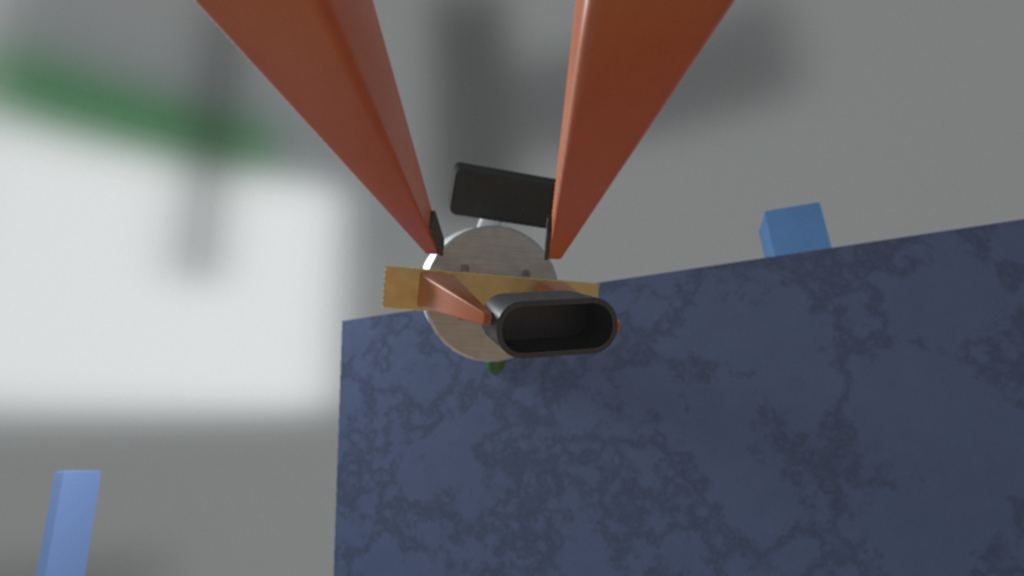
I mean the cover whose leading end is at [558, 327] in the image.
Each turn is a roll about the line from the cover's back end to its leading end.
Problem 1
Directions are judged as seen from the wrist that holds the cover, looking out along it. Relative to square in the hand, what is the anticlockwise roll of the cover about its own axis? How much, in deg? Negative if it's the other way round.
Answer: -6.9

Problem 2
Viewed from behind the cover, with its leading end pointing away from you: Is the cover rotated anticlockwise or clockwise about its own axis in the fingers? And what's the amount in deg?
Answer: 6.9 degrees clockwise

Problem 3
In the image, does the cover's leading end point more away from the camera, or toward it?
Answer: Toward

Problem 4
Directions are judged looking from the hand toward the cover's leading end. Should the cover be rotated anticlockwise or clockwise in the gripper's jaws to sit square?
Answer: Anticlockwise

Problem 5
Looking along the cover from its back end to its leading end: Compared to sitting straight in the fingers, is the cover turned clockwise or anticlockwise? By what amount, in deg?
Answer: 6.9 degrees clockwise
